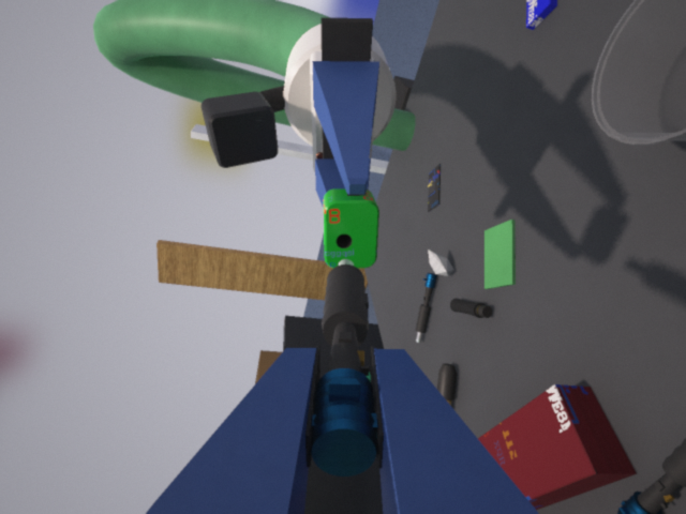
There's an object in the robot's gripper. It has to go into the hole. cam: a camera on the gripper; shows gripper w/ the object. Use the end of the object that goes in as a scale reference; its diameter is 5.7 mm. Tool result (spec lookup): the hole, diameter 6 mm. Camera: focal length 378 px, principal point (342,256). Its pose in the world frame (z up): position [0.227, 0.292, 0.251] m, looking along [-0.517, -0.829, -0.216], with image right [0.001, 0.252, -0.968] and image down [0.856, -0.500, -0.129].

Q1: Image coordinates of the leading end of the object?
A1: (345,266)
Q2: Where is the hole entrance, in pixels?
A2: (344,241)
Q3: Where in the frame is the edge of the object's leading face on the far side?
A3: (346,273)
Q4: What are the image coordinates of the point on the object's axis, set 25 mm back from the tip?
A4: (345,299)
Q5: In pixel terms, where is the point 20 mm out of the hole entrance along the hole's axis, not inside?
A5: (347,265)
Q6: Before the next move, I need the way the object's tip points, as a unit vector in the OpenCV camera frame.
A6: [0.01, -0.37, 0.93]
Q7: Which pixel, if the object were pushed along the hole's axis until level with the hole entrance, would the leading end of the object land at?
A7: (343,248)
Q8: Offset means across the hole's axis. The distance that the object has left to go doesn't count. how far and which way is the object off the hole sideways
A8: 1 mm left
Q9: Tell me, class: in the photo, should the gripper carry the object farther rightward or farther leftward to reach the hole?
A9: It should carry it farther rightward.
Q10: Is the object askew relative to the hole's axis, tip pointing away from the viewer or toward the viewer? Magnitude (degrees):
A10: 6° away
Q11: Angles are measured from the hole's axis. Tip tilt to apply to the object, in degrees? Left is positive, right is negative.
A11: +3°
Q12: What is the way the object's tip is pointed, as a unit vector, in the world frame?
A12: [-0.79, -0.59, -0.16]
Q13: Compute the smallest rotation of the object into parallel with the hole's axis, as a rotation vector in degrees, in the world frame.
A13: [-2, 4, -4]
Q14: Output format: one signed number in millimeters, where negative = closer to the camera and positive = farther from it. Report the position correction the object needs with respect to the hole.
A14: -3
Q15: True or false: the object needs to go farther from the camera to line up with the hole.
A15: False
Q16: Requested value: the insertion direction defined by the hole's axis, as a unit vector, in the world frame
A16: [-0.84, -0.53, -0.08]
